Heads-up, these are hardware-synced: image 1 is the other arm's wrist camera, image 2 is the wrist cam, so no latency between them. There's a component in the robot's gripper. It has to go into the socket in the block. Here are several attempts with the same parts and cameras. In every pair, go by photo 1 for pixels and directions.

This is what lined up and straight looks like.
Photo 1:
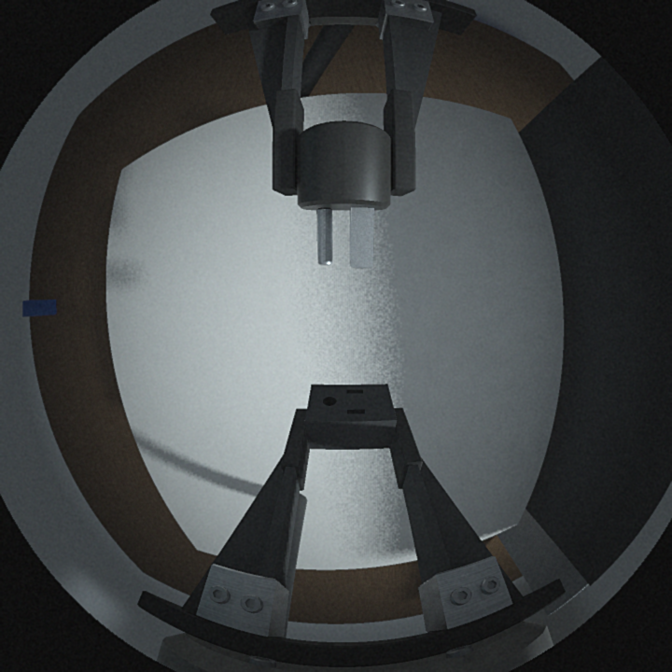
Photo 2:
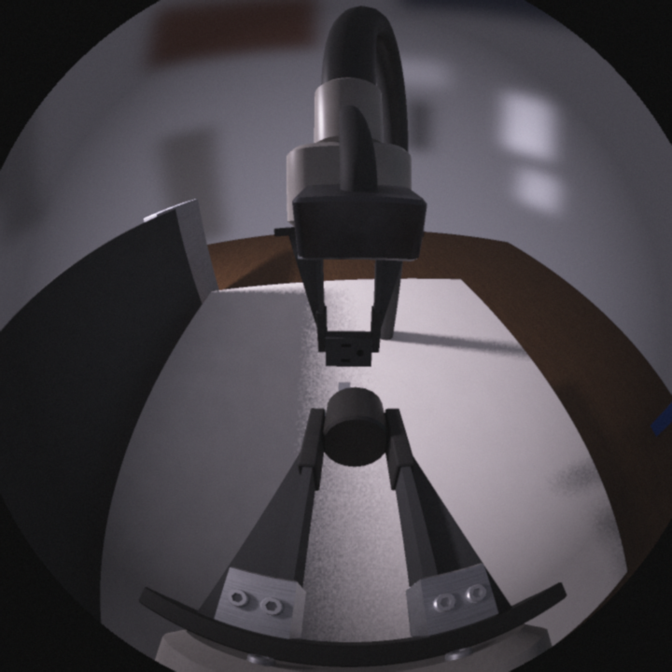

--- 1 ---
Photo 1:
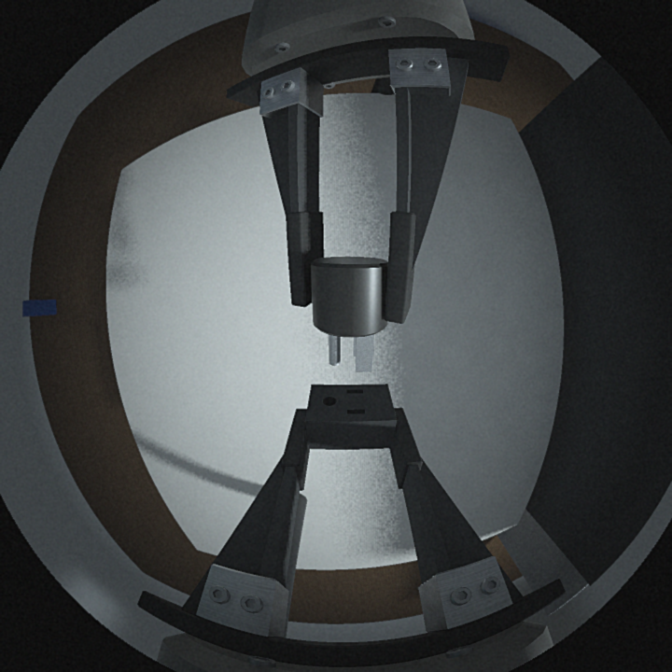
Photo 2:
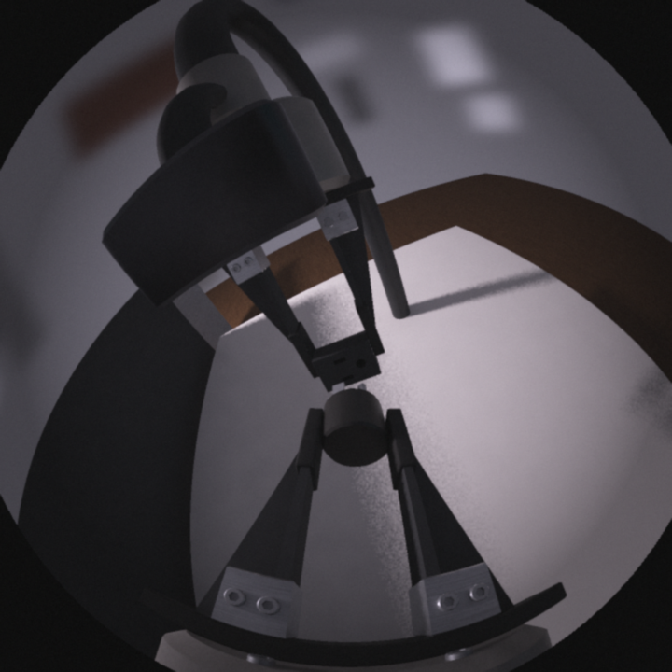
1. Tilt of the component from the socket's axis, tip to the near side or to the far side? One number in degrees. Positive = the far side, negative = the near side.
-3

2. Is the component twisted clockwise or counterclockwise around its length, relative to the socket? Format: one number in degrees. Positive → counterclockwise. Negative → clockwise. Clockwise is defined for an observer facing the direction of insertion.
2

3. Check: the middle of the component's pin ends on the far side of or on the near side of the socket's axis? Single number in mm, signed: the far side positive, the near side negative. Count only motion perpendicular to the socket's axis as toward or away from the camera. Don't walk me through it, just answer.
5.4

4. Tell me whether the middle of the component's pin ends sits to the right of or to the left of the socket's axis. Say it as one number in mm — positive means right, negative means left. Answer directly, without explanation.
2.2

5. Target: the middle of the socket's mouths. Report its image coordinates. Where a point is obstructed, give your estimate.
[343, 401]

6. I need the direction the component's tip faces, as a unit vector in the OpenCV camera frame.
[0.00, 0.92, 0.39]

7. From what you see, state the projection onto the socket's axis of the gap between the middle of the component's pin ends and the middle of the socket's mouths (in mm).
15.9 mm
